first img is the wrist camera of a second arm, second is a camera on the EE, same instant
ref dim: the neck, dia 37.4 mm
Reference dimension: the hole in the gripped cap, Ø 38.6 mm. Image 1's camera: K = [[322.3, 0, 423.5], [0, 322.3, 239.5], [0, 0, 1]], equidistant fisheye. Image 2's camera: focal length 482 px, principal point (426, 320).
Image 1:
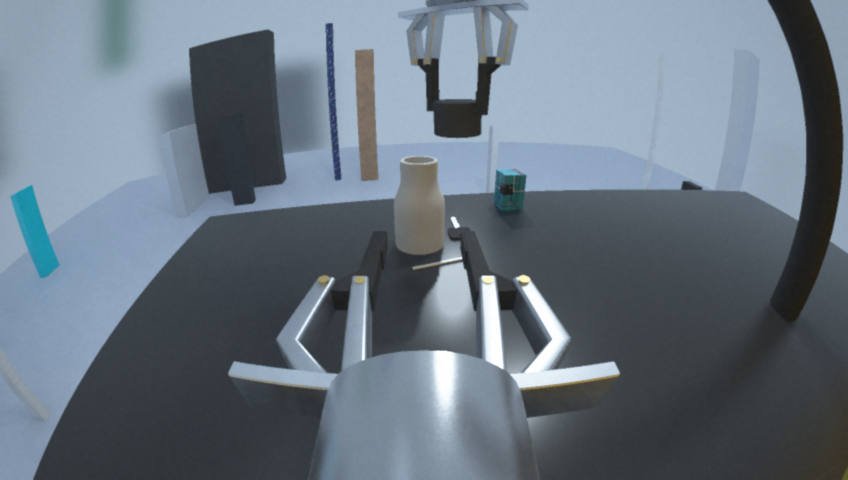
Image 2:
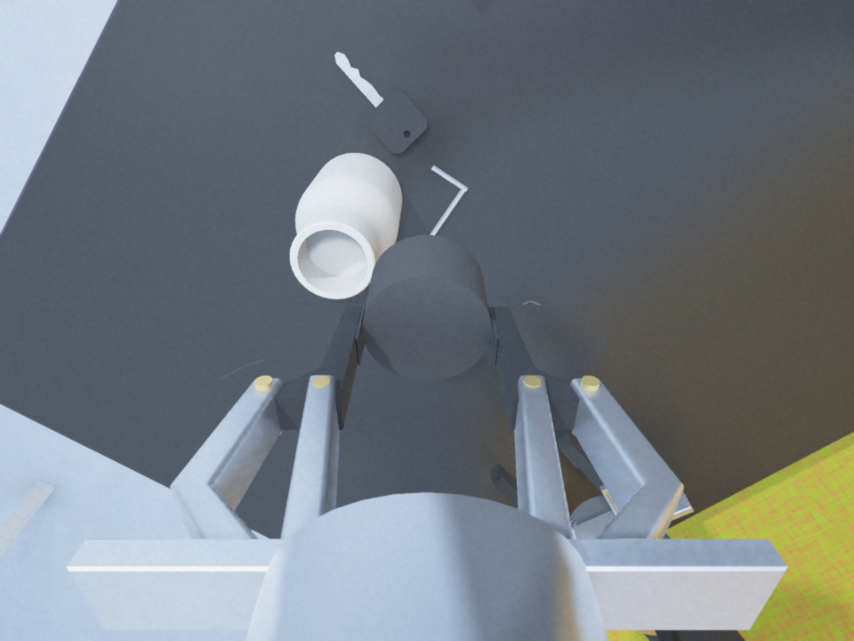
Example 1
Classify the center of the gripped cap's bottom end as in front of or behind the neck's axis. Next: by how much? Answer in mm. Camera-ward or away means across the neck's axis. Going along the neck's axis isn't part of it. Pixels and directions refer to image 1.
20.2 mm in front
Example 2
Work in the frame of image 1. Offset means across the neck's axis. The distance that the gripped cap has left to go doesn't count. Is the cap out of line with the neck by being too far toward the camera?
Yes
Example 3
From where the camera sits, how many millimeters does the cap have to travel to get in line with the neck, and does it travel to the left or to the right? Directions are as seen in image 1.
36.5 mm, to the left
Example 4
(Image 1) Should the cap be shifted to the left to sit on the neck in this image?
Yes
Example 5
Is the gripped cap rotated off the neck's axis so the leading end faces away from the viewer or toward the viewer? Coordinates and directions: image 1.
Away
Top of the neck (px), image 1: (418, 159)
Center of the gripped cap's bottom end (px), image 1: (457, 133)
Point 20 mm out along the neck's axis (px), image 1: (418, 140)
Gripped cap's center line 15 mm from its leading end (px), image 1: (457, 117)
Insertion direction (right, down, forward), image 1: [0.01, 0.89, 0.46]
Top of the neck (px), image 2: (332, 262)
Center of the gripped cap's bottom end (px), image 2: (427, 286)
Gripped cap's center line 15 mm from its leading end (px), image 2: (427, 308)
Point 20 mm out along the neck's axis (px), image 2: (324, 283)
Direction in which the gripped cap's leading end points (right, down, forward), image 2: [0.00, -0.58, 0.82]
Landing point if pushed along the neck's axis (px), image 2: (427, 254)
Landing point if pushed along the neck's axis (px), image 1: (457, 165)
